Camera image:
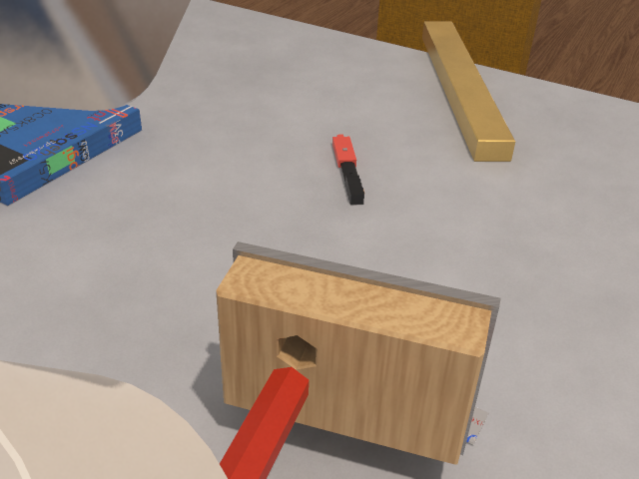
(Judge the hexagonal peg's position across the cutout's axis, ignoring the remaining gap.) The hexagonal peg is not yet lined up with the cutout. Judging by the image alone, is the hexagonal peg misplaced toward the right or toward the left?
Toward the right
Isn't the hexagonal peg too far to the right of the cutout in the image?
Yes
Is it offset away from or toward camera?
Away
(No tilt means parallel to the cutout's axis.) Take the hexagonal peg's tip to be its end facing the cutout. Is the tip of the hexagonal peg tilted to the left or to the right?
The tip is tilted to the right.
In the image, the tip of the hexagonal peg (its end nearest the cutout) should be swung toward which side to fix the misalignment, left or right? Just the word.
left
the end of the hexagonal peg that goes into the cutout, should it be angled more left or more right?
left
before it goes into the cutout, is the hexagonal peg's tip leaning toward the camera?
no
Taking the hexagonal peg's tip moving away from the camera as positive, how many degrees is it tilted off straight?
2°
